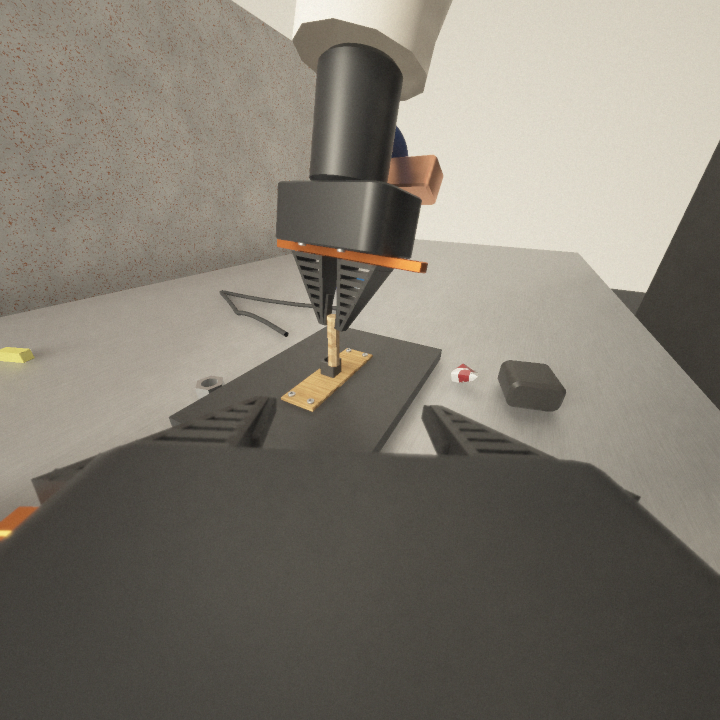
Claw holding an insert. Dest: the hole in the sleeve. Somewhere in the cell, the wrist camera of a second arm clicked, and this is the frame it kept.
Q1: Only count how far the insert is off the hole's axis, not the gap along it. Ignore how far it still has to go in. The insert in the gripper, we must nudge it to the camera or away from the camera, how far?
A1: Away from the camera, 12.3 mm.
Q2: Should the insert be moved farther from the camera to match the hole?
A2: Yes
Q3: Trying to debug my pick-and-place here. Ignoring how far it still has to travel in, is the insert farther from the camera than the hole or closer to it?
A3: Closer
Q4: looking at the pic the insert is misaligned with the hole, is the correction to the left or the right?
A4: to the left
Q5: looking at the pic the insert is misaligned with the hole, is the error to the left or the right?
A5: to the right
